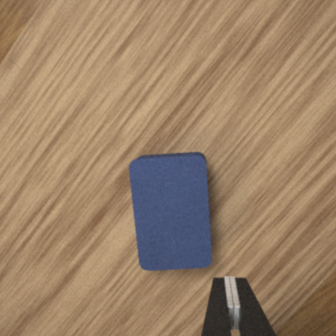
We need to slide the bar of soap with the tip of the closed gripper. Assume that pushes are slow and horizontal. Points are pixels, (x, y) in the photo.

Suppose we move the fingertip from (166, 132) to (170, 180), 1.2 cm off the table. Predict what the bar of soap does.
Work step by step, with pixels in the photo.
In the photo, it goes mostly down.
The center of mass is at (173, 210).
The push's line passes through the center of mass.
Pushing down, through the center of mass, slides it with almost no turn.
Answer: It slides along with almost no turn.
